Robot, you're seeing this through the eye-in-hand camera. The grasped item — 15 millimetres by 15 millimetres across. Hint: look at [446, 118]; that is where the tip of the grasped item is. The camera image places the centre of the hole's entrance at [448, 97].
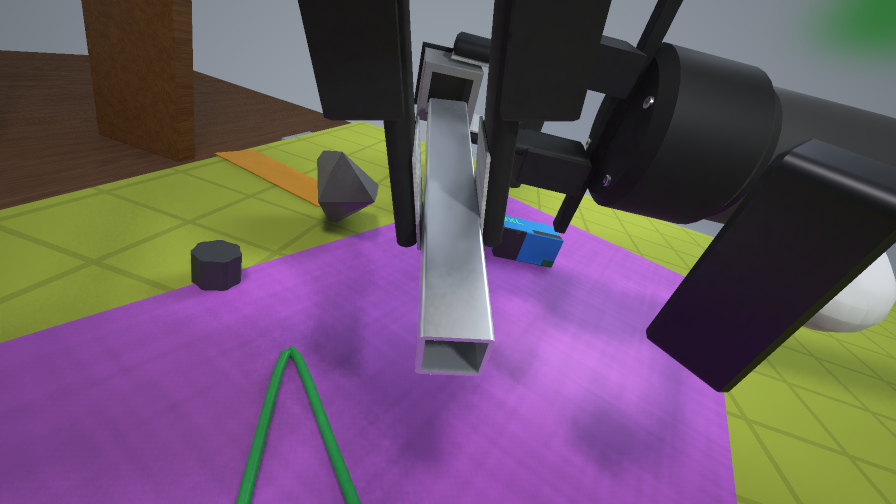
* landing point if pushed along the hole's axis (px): [445, 113]
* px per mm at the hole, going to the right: 2.5
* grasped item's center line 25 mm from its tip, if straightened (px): [448, 144]
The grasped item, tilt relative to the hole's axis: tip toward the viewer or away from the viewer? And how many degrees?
4.8° toward
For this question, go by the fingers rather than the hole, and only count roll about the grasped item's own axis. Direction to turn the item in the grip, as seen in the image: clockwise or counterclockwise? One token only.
counterclockwise
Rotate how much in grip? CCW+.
+6.2°
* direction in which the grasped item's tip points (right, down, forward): [-0.02, -0.71, 0.71]
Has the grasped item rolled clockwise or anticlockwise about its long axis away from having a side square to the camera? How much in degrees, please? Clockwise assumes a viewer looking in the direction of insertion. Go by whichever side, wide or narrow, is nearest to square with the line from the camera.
8.4° clockwise
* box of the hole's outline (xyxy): [425, 71, 473, 120]
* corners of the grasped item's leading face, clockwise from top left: [429, 97], [467, 102], [461, 136], [426, 133]
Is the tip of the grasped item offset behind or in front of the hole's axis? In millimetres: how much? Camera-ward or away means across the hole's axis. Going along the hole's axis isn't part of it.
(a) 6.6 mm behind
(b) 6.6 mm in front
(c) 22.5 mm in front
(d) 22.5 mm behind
a
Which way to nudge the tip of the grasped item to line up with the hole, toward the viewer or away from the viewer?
toward
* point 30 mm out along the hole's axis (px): [452, 126]
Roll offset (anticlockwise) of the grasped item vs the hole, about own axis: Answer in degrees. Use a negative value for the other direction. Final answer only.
5.2
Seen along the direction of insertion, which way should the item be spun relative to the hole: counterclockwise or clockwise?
It should be spun clockwise.
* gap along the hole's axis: 4.6 mm
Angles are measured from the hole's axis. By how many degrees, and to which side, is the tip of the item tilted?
1.6° to the right
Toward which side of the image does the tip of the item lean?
Right
